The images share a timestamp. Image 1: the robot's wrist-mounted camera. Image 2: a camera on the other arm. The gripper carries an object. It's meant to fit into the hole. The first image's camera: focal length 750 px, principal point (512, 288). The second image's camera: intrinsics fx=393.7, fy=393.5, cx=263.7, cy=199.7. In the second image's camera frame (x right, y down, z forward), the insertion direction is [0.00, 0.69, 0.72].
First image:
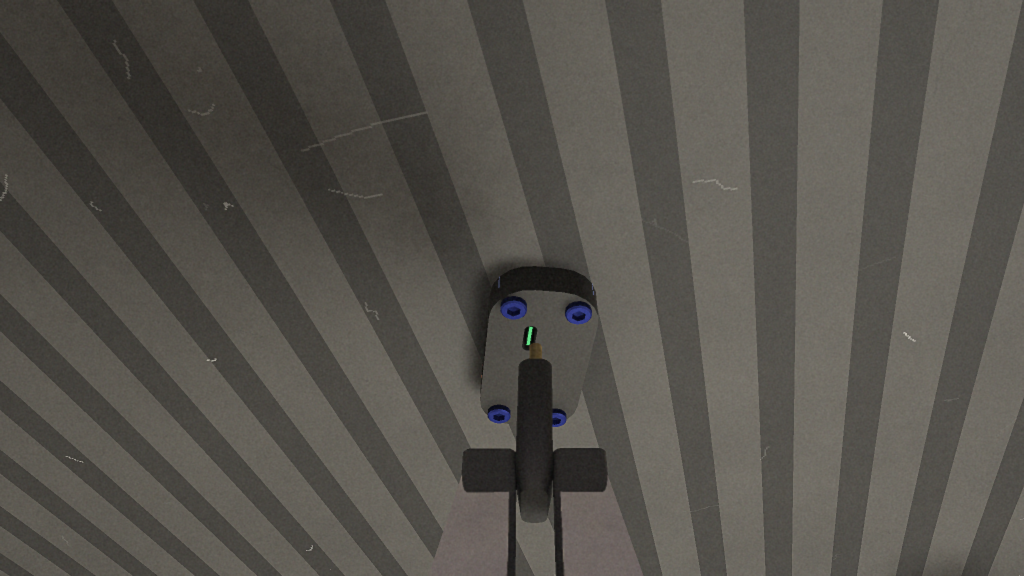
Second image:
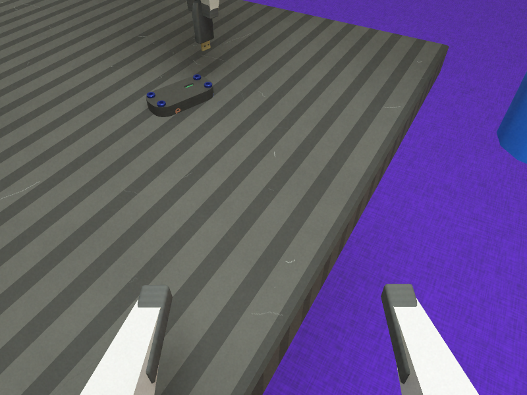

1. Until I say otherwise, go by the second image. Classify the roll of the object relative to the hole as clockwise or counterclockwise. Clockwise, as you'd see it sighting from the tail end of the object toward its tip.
counterclockwise

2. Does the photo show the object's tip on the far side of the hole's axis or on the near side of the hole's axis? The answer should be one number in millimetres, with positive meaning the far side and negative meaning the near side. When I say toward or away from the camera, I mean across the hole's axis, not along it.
+11

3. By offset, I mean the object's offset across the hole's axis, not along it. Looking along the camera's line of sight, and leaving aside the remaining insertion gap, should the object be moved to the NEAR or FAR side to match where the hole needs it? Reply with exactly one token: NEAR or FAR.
NEAR

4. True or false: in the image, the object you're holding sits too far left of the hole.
False

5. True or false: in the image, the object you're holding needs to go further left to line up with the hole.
True
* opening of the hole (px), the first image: (529, 338)
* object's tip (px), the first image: (535, 355)
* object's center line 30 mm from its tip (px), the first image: (534, 483)
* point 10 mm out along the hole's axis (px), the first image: (529, 369)
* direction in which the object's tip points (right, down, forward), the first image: [0.03, -0.68, 0.73]
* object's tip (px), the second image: (206, 49)
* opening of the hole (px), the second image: (188, 85)
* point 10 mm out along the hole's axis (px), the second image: (187, 73)
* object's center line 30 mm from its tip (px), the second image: (201, 7)
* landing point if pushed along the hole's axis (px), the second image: (208, 76)
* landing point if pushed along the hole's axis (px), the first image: (534, 280)
